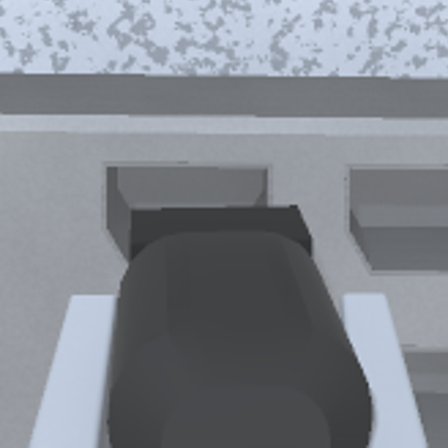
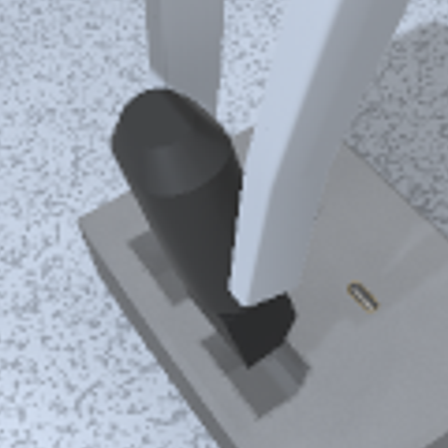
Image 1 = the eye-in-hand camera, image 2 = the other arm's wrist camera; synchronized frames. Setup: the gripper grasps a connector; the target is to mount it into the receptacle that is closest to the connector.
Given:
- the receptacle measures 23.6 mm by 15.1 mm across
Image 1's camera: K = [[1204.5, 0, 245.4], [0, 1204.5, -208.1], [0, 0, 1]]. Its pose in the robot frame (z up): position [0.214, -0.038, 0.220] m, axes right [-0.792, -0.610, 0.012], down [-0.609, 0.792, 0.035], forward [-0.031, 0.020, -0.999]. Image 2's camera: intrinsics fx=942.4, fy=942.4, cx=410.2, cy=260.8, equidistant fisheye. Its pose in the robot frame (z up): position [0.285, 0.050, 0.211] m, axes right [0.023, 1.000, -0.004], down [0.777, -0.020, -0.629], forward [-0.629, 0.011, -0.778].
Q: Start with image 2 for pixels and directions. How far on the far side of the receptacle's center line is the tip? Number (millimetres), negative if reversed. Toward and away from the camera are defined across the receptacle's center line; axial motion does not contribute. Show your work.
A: Image 2: tip at (247, 313), receptacle at (258, 360)
Image 1: tip at (214, 260), receptacle at (186, 217)
Let g be the gap along the axis, d the offset away from image 2's camera, and s the offset to the right in image 2
s ≈ 0.1 mm
In image 2 it looks 9.8 mm out along the axis: 0.56 g + 0.83 d = 9.8
In image 1 it looks 4.4 mm across the axis (right is positive): 0.96 d - 0.29 s = 4.4
Solving: g = 10.7 mm, d = 4.6 mm
Answer: 4.6
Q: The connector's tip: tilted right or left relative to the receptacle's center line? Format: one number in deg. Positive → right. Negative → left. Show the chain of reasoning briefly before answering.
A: Tip at (247, 313)
50 mm back along its center line: (168, 142)
If it were straight, that would be at (207, 134)
The difference has a component of 39.8 px left
At about 6.05 px/mm, that's 39.8 / 6.05 = 6.6 mm
Its back end leans asin(6.6 / 50) = 8° that way, so its tip points right
Answer: 8
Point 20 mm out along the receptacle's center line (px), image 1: (181, 277)
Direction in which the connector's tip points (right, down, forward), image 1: [-0.08, 0.08, 0.99]
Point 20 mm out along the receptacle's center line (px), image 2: (245, 304)
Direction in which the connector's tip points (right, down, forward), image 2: [0.13, 0.61, 0.78]
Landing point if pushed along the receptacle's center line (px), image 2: (254, 343)
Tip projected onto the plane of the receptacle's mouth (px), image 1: (215, 229)
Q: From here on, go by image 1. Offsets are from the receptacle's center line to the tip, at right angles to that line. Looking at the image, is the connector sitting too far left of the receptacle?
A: No
